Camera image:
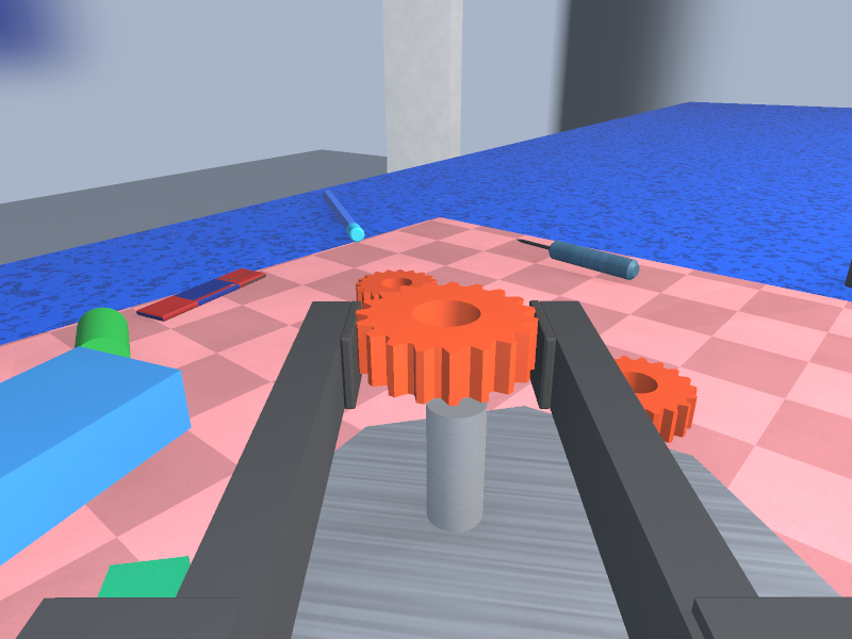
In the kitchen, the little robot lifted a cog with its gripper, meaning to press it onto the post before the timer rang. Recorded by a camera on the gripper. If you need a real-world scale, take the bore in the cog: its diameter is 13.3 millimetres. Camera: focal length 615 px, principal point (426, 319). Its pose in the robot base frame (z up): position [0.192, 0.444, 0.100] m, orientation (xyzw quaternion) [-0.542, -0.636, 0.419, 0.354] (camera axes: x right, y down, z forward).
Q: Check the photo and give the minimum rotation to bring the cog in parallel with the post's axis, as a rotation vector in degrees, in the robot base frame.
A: [0, 0, 0]
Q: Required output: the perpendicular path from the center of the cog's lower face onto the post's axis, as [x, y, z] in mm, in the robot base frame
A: [-2.8, 2.1, 0.0]
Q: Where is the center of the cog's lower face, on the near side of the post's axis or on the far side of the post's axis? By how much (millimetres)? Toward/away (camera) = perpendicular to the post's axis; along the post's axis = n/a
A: Near side, 2.6 mm
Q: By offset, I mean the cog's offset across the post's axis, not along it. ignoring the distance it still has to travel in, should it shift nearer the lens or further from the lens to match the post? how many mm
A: further from the lens, 2.6 mm
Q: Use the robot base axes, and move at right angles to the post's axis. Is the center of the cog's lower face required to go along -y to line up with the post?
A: No
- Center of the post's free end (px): (456, 401)
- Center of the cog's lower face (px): (445, 359)
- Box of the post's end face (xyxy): [426, 386, 487, 418]
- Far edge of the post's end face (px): (456, 386)
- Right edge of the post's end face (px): (487, 402)
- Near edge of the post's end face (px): (456, 418)
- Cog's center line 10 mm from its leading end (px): (446, 313)
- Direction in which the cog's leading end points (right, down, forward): [0.00, 0.92, 0.40]
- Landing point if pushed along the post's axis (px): (445, 407)
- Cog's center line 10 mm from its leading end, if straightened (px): (446, 313)
